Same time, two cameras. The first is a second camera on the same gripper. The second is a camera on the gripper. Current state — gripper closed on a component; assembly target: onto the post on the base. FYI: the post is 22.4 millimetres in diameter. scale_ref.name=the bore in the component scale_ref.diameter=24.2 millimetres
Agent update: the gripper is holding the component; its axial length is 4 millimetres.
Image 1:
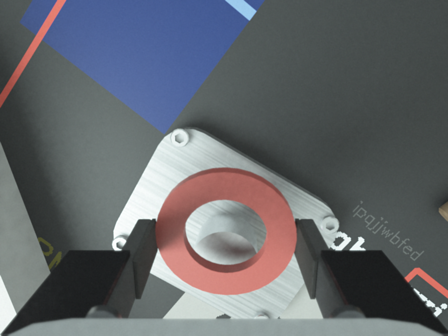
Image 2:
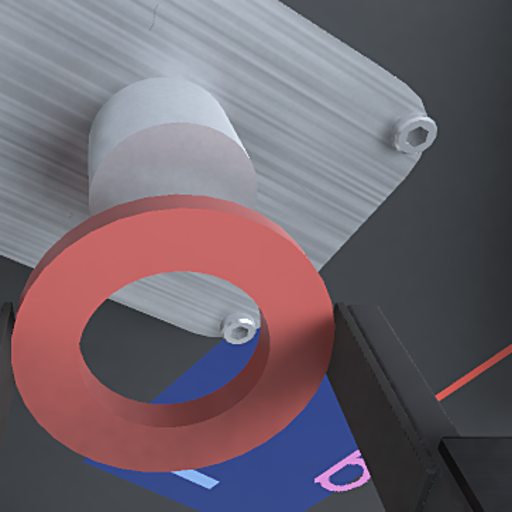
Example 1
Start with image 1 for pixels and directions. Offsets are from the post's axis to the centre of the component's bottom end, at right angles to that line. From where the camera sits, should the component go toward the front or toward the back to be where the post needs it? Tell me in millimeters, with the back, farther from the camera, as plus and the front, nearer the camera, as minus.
+15.3 mm
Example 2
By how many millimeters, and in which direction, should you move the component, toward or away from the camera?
15.3 mm away from the camera
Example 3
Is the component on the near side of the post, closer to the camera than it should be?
Yes
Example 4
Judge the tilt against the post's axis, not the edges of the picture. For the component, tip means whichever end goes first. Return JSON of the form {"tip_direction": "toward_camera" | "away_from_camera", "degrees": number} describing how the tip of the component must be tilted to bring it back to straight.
{"tip_direction": "away_from_camera", "degrees": 7}
